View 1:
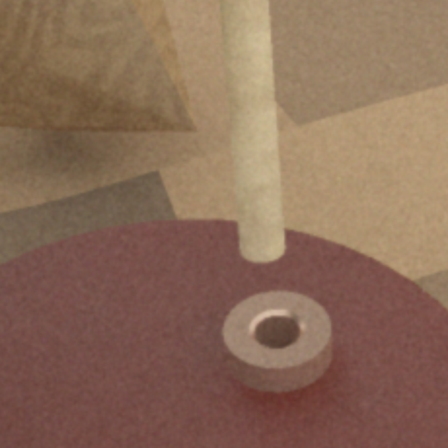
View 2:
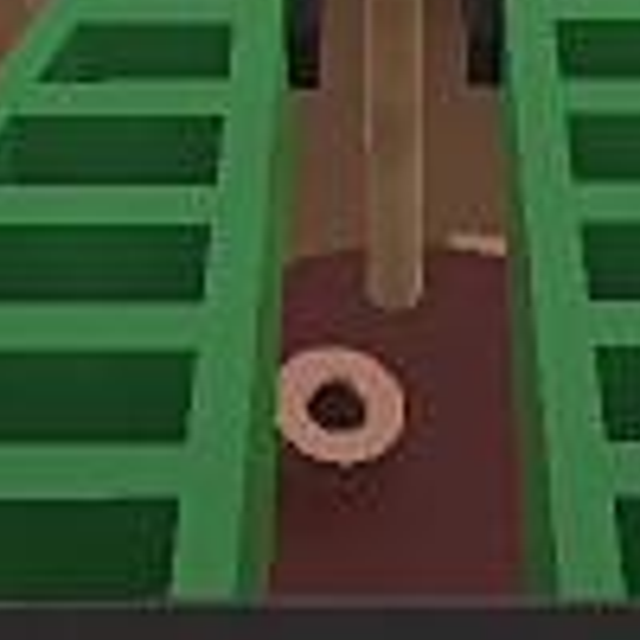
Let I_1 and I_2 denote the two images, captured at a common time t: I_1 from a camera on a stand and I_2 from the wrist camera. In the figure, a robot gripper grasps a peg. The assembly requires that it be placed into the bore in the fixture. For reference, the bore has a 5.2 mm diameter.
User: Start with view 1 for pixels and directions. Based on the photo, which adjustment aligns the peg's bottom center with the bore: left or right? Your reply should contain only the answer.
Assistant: right

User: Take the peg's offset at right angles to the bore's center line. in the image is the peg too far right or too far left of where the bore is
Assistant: too far left

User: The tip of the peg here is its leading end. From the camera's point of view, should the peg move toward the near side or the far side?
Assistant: Toward the far side.

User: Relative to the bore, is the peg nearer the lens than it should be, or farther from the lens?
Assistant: Nearer

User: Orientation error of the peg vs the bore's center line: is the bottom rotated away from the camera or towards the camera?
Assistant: towards
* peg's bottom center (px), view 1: [262, 249]
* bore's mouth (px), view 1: [276, 329]
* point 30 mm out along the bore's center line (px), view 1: [264, 123]
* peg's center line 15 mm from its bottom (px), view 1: [253, 128]
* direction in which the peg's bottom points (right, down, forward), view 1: [0.12, 0.80, 0.58]
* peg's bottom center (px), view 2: [395, 288]
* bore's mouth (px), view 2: [337, 403]
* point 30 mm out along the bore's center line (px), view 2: [386, 141]
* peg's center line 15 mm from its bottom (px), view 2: [394, 152]
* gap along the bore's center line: 15 mm
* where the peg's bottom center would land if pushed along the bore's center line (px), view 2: [370, 418]
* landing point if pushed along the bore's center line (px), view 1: [269, 349]

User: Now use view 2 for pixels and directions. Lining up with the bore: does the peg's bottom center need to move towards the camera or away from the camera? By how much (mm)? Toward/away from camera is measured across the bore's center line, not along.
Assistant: 1 mm away

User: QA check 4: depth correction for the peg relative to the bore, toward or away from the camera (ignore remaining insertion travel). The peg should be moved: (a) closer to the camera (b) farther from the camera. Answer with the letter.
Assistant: b

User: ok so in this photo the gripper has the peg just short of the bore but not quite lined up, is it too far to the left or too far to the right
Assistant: too far to the right

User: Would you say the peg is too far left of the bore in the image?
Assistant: No
